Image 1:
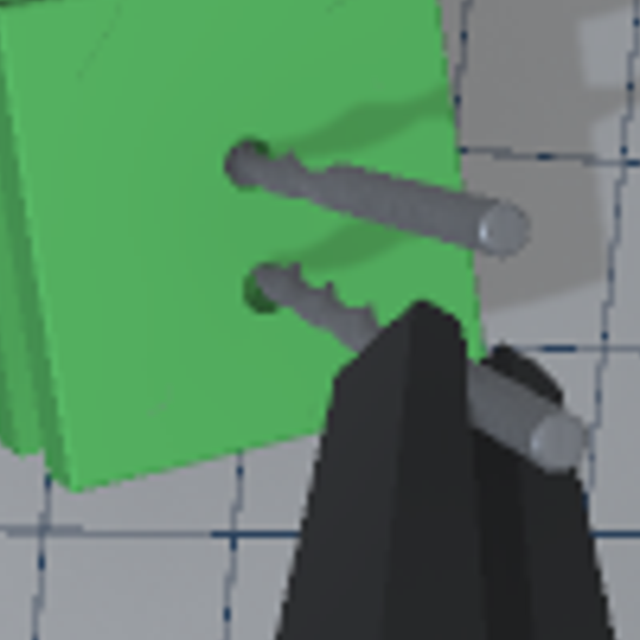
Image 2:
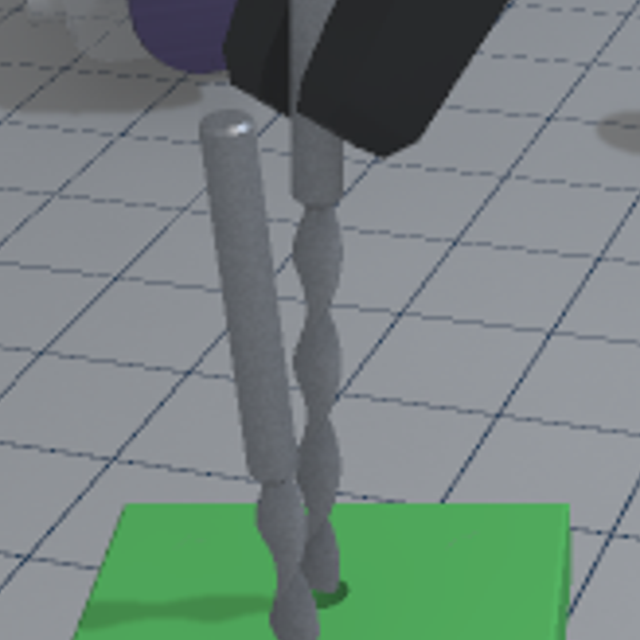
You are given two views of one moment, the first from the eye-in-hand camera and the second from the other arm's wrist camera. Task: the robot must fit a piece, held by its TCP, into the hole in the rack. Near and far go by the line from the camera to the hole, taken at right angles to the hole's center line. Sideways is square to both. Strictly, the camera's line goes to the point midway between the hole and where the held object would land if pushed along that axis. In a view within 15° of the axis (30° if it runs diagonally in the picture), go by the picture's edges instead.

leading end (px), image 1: (273, 275)
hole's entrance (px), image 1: (267, 288)
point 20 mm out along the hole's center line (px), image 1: (382, 330)
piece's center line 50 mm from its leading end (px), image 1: (536, 428)
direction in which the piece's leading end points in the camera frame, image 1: [-0.34, -0.09, 0.93]
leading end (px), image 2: (316, 583)
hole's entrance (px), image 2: (321, 592)
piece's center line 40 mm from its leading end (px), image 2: (317, 41)
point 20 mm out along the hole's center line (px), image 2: (290, 346)
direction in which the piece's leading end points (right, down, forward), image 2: [-0.07, 0.83, 0.56]
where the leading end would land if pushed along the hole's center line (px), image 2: (319, 602)
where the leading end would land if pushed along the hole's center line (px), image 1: (264, 272)
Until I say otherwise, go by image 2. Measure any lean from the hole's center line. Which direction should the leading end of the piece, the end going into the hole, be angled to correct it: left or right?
right
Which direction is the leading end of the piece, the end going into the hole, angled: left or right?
left
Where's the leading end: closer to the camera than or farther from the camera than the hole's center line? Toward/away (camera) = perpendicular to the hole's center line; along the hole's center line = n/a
closer
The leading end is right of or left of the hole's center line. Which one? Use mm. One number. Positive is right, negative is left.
-0.3
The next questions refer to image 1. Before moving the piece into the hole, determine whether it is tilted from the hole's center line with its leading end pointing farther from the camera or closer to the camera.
farther
